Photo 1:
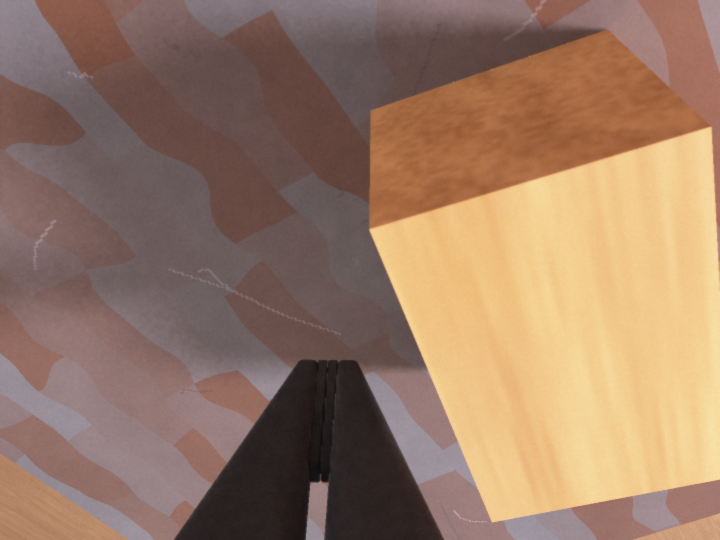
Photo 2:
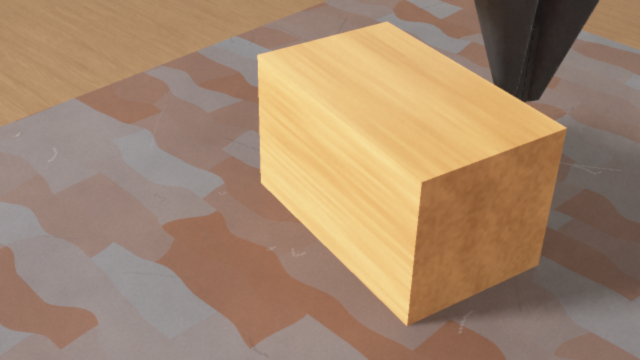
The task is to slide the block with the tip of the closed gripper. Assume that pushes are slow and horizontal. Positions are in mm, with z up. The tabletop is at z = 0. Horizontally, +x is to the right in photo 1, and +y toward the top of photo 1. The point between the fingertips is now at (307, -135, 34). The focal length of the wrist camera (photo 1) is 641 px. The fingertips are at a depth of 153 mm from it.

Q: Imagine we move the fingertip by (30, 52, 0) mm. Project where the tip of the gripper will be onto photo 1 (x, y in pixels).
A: (479, 172)

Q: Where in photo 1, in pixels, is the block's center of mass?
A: (546, 290)

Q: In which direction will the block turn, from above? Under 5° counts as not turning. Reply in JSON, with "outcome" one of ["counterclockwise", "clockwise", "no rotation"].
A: {"outcome": "clockwise"}

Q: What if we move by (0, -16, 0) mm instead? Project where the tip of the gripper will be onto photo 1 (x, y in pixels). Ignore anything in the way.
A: (330, 414)

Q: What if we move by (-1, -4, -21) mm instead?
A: (328, 326)
